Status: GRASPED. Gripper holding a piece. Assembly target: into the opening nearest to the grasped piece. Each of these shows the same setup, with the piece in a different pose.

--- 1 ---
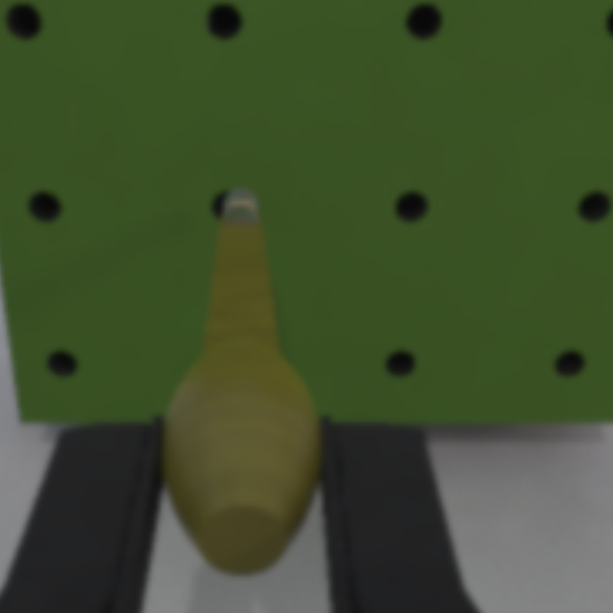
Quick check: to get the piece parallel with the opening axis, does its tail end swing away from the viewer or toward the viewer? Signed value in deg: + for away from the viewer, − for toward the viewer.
0.8

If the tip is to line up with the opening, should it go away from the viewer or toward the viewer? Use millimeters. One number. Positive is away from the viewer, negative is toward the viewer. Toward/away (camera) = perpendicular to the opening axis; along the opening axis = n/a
3.0
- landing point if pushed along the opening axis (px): (241, 189)
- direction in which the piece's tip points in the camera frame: [-0.03, -0.38, 0.92]

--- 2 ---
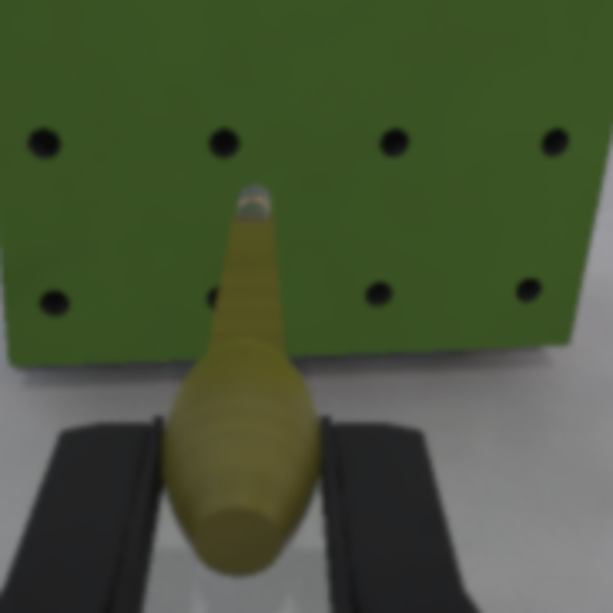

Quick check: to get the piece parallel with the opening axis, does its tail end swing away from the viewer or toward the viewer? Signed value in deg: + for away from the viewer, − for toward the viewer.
2.3

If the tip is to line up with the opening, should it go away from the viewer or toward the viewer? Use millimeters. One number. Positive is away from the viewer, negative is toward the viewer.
-4.2
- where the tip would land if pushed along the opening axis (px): (242, 164)
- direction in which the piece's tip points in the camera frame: [0.00, -0.39, 0.92]

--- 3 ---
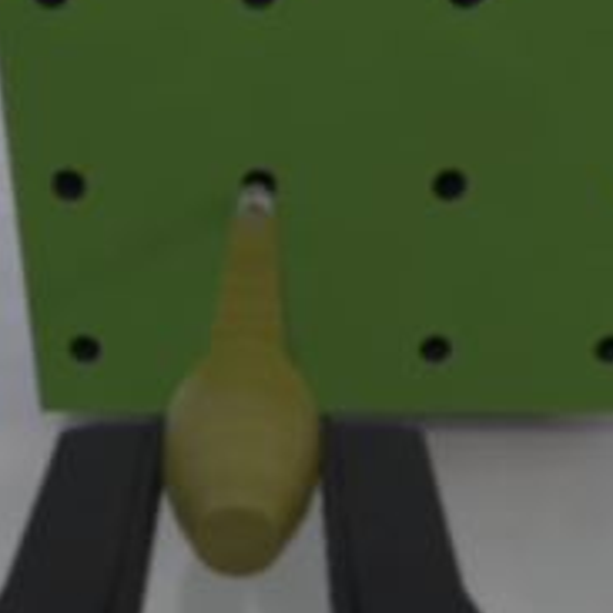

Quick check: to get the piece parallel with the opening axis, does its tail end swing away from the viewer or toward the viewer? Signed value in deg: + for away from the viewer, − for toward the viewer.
0.0

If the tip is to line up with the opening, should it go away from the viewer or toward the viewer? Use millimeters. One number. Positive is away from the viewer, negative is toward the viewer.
-1.4
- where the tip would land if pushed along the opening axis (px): (254, 193)
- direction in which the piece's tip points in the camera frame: [0.00, -0.39, 0.92]

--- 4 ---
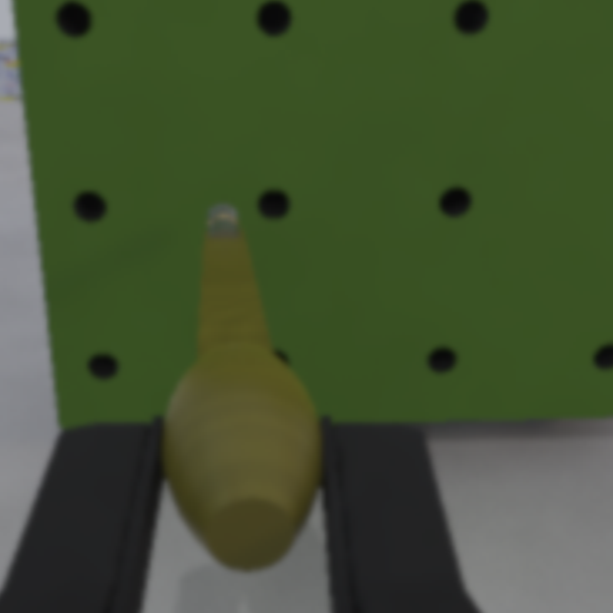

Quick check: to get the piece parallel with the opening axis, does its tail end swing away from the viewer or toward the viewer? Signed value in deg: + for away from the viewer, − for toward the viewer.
1.7

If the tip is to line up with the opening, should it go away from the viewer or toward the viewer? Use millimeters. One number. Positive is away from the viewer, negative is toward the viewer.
0.2
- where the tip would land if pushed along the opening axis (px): (223, 204)
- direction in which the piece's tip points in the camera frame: [-0.08, -0.34, 0.94]
